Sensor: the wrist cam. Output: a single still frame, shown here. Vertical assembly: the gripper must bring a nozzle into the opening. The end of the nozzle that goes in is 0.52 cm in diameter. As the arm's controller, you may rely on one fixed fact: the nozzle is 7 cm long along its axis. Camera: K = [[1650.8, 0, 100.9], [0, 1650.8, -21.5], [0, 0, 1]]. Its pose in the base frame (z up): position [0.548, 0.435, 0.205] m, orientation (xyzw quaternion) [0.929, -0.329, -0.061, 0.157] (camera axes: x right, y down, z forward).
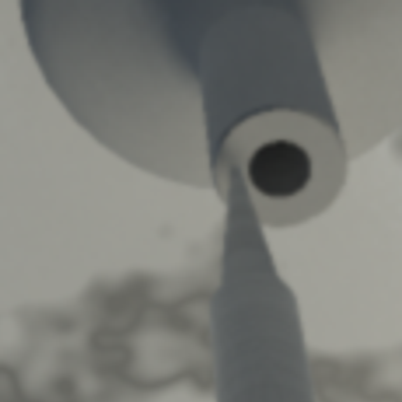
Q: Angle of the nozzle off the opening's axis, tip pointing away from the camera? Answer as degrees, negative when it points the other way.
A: +2
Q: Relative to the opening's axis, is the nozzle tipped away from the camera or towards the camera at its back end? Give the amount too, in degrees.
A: towards, 2°
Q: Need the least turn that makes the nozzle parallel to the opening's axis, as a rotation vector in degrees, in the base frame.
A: [2, -1, 0]
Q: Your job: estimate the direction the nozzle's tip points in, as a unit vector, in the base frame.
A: [-0.01, -0.03, -1.00]
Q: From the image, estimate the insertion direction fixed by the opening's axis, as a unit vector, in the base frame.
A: [0.00, 0.00, -1.00]
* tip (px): (235, 171)
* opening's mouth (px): (279, 169)
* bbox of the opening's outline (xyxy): [248, 140, 311, 198]
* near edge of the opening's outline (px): (274, 140)
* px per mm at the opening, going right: 11.1
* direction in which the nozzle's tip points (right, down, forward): [0.02, -0.30, 0.95]
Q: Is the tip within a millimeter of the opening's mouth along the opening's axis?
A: yes
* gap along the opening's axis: 0.0 cm
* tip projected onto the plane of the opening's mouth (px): (235, 170)
